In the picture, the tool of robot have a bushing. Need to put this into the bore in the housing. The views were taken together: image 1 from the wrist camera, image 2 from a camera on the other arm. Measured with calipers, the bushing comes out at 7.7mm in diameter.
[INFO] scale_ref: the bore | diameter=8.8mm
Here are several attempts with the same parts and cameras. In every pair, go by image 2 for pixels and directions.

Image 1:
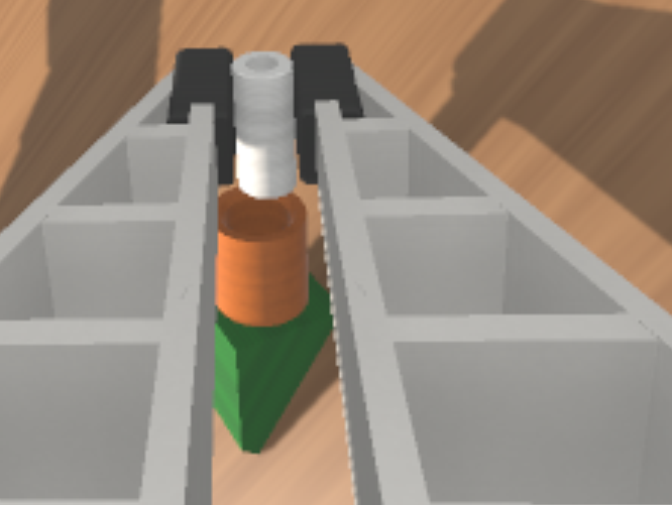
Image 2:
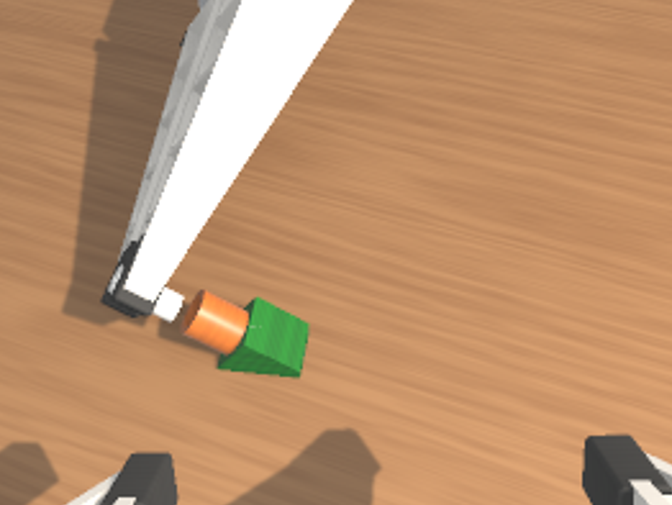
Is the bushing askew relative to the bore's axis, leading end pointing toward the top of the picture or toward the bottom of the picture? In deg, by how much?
0°

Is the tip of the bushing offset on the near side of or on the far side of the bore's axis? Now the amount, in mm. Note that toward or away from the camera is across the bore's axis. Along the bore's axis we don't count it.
1.4 mm to the far side

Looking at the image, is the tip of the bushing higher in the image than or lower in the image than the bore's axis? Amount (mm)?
1.4 mm lower

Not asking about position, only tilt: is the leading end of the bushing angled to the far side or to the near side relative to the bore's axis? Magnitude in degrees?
0°

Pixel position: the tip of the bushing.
(176, 308)

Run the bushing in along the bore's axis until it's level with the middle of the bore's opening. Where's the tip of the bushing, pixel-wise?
(189, 315)

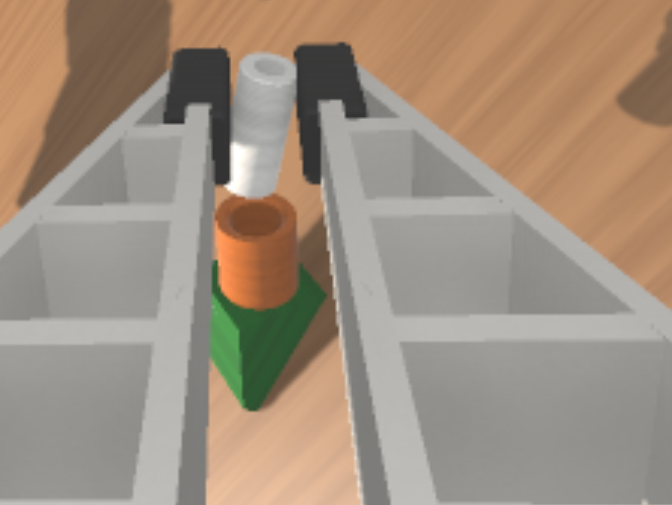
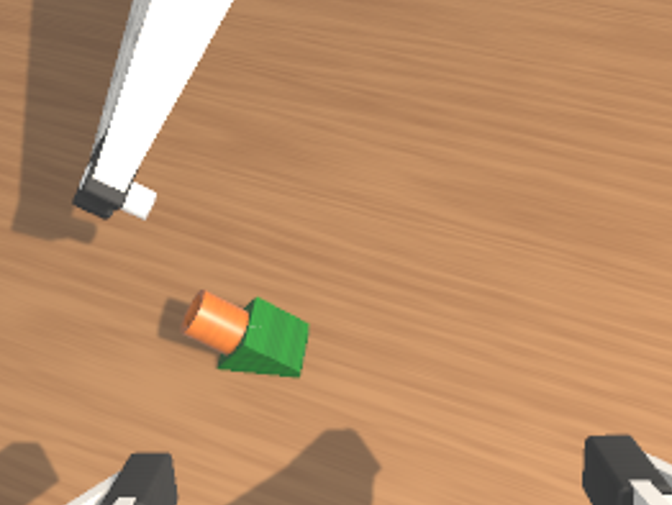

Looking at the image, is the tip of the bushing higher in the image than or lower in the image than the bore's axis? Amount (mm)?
19.2 mm higher

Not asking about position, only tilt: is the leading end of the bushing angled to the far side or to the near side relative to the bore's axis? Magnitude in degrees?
12° to the near side

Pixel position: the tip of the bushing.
(150, 206)

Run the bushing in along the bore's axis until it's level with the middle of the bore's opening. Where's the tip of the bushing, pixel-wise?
(222, 245)
